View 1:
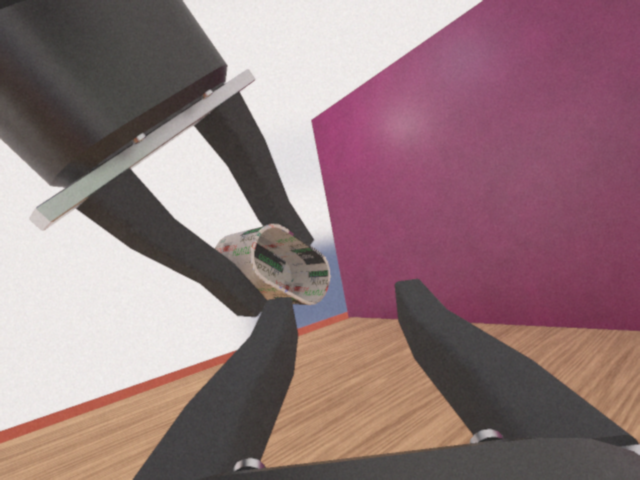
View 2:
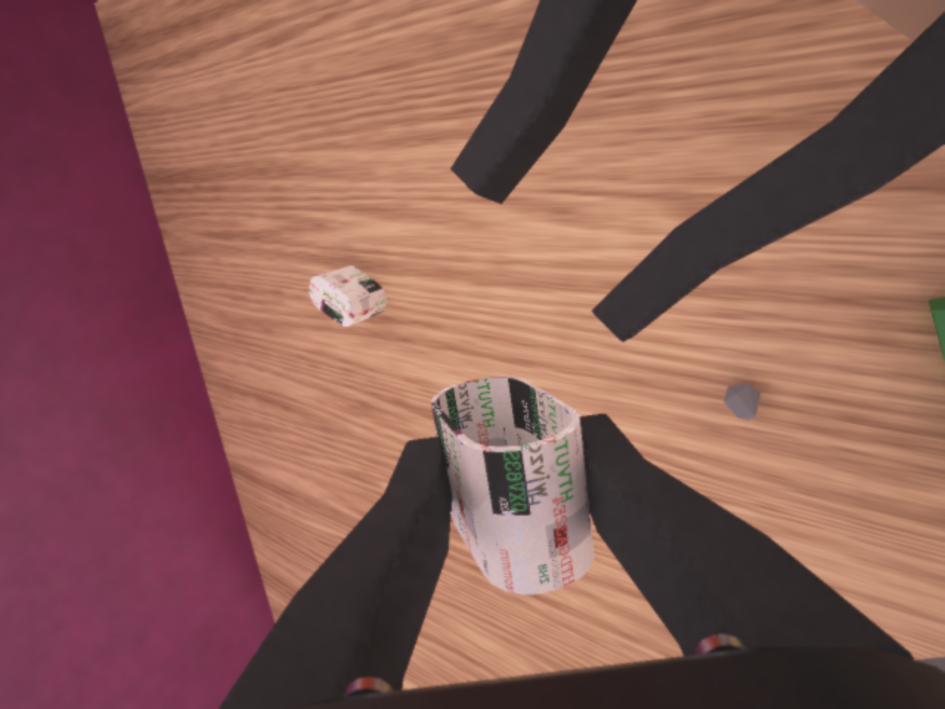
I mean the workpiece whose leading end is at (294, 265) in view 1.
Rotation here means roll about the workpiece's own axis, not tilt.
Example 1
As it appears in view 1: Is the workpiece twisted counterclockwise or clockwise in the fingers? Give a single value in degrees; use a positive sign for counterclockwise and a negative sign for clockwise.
19.4
